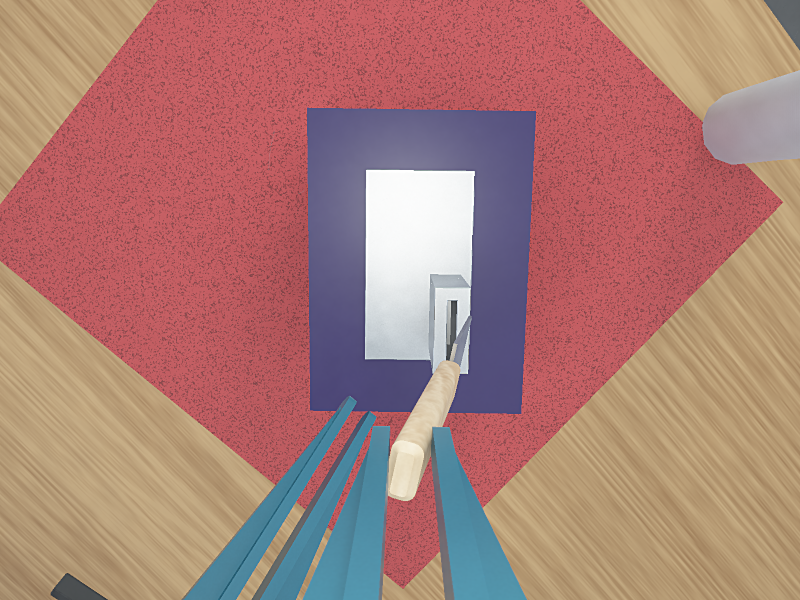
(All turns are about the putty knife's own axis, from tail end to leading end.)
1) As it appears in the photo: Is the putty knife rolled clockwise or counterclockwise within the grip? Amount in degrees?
clockwise, 11°
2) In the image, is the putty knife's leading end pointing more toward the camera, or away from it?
away
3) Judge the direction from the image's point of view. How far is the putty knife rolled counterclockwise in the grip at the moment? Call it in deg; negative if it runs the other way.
-11
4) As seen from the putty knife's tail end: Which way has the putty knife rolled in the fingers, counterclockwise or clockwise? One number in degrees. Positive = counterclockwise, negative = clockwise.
-11
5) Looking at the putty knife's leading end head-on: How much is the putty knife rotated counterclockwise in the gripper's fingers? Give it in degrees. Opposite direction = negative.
11
